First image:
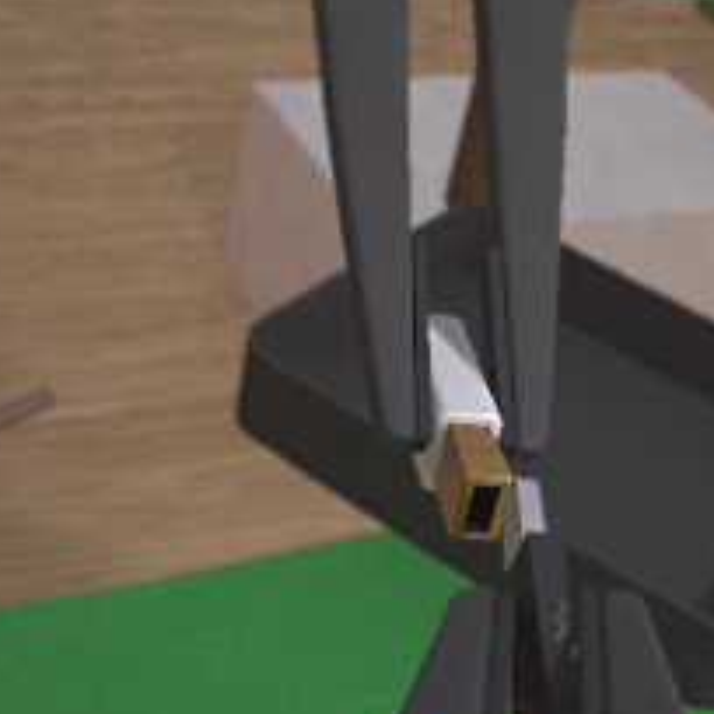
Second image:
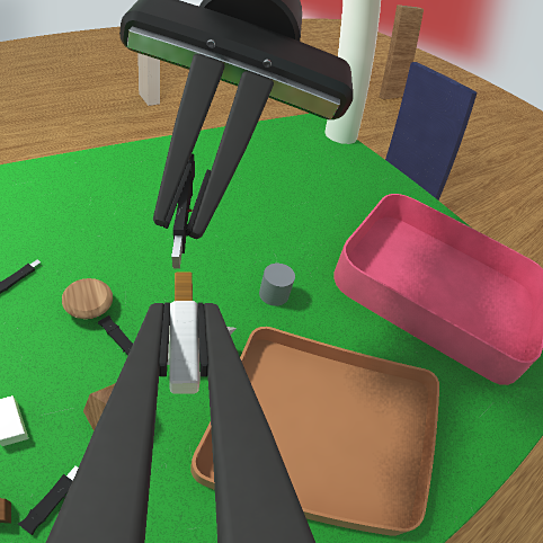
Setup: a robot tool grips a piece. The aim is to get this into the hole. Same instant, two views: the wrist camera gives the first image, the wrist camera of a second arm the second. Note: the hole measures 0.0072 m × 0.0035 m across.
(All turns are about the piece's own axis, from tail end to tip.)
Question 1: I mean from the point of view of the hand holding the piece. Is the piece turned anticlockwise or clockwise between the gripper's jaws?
clockwise
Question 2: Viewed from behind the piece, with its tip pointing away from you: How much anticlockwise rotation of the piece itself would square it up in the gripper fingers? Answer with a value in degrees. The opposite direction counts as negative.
18
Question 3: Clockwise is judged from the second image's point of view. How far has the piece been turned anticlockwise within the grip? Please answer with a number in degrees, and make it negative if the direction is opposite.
18
